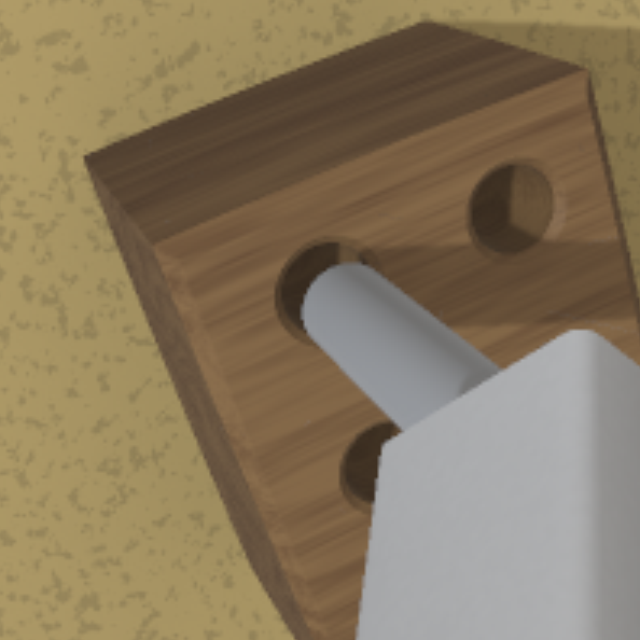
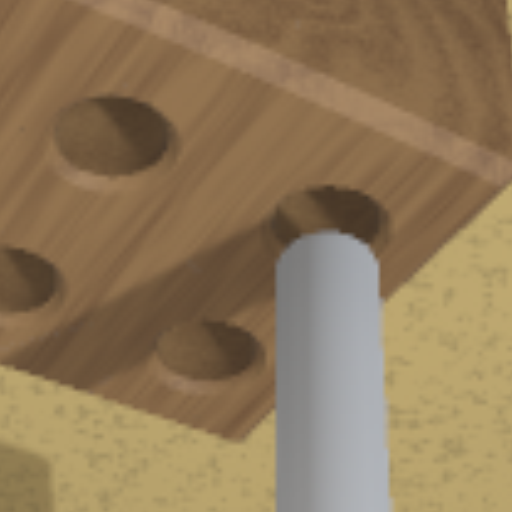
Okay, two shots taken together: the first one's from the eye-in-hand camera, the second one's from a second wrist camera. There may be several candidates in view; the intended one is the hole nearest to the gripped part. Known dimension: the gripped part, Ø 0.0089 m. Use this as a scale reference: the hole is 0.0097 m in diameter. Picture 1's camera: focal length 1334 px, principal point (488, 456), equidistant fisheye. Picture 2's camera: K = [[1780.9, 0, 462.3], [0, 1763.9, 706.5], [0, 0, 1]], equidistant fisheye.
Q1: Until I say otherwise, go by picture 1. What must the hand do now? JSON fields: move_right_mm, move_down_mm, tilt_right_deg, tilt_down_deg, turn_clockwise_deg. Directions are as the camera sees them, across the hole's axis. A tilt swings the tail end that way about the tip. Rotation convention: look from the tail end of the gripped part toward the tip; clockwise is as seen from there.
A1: {"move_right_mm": 0.1, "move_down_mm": -0.1, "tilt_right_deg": 0, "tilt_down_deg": 0, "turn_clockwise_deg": 0}
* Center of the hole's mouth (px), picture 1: (330, 292)
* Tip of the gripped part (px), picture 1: (343, 304)
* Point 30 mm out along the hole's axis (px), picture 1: (455, 403)
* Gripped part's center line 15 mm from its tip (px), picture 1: (401, 356)
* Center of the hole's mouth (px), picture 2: (326, 231)
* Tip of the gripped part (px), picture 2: (326, 262)
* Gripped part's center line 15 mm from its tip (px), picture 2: (330, 399)
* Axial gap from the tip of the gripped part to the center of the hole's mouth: 3.8 mm
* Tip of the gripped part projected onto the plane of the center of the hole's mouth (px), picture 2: (326, 230)
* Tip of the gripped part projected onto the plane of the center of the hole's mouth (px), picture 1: (330, 292)

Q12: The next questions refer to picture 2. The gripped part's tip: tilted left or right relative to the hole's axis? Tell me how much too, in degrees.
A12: 0°
